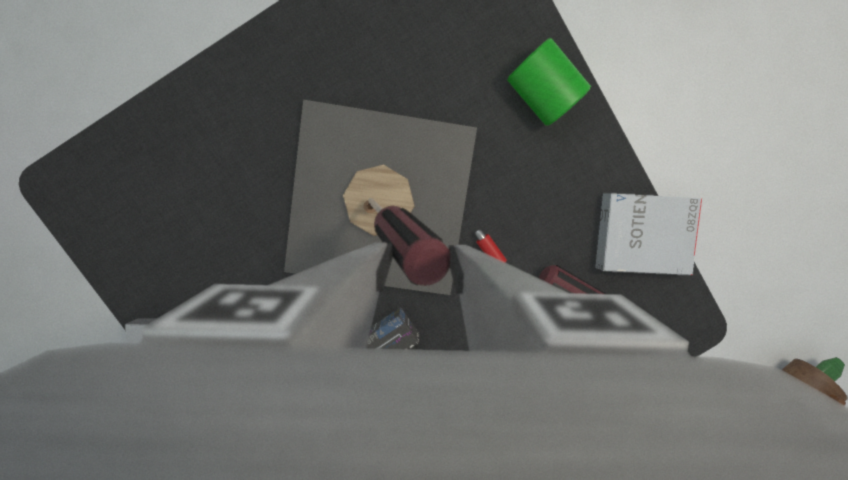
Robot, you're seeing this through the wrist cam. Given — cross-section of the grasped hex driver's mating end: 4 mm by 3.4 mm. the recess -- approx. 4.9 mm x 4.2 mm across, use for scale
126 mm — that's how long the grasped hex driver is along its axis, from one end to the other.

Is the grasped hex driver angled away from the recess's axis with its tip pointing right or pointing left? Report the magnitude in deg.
left, 16.4°
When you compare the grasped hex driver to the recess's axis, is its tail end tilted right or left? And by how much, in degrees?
right, 16.4°
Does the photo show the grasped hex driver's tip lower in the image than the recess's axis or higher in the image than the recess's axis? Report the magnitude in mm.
higher, 4.2 mm
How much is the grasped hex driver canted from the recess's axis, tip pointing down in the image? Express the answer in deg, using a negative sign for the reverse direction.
-11.2
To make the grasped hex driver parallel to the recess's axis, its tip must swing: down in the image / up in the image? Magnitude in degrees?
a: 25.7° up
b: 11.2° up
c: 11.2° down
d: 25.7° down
c
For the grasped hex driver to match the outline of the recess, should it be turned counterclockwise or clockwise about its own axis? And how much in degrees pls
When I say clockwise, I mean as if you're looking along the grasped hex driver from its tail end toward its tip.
Hard to tell from this view: probably between 28.0° clockwise and 12.0° counterclockwise. I'd look again from closer, or from another side.
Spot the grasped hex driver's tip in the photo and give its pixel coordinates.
(370, 200)
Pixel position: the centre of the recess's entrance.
(370, 206)
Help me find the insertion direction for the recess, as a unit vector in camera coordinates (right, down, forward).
[-0.03, -0.12, 0.99]
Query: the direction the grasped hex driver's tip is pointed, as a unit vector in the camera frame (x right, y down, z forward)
[-0.31, -0.30, 0.90]
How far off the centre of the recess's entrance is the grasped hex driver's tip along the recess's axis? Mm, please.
Can't tell exactly when looking along the axis: roughly 0 to 25 mm. A look from the side would help.
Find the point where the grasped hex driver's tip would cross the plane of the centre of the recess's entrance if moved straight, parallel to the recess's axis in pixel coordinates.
(370, 200)
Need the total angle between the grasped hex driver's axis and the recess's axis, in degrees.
20.0°
